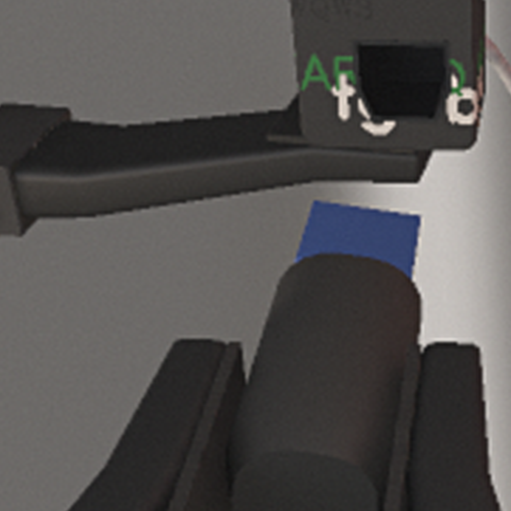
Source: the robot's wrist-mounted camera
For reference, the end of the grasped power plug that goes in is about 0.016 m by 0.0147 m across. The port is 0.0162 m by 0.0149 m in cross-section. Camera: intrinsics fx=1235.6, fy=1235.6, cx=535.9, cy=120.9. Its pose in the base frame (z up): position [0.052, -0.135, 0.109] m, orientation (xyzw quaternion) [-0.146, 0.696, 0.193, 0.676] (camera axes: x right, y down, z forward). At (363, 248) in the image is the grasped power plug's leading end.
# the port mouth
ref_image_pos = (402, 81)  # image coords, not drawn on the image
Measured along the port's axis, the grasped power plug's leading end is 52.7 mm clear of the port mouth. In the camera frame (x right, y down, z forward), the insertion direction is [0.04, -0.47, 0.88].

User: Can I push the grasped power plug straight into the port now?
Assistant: No. Tilt the grasped power plug's back end 2 degrees left, pivoting on its tip. Twist it 9 degrees counterclockwise, as seen from its back end. Move the grasped power plug 1.8 mm left and 1.5 mm toward the camera. Then slide it straight in.
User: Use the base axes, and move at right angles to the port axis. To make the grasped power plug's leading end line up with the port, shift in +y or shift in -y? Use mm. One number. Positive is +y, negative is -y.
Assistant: -2.1
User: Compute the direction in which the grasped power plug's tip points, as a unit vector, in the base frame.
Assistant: [1.00, 0.00, -0.05]
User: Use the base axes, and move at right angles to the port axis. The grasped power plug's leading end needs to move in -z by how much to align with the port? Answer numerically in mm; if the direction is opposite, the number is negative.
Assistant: -1.1
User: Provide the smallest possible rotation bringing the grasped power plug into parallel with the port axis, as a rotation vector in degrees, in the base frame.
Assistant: [0, 2, 0]
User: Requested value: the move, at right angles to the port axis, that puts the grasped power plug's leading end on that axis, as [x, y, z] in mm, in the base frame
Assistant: [0.1, -2.1, 1.1]
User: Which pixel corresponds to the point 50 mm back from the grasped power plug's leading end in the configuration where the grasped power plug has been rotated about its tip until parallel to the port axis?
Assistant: (290, 491)
